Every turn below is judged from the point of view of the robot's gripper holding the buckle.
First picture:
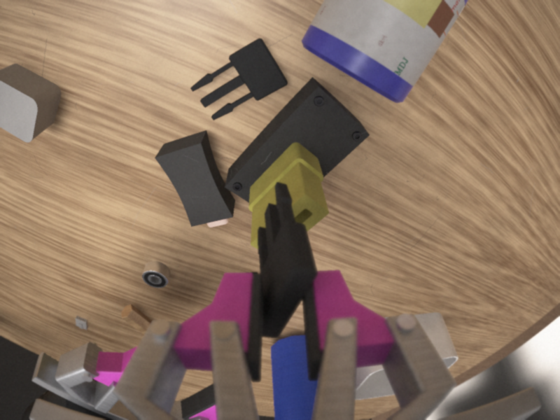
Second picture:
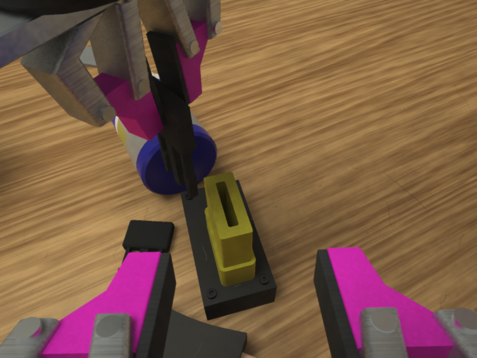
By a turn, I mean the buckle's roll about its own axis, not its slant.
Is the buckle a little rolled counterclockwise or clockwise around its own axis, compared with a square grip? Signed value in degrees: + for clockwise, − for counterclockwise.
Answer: +21

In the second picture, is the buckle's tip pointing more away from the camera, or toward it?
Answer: Away

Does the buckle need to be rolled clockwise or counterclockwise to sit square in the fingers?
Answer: Counterclockwise
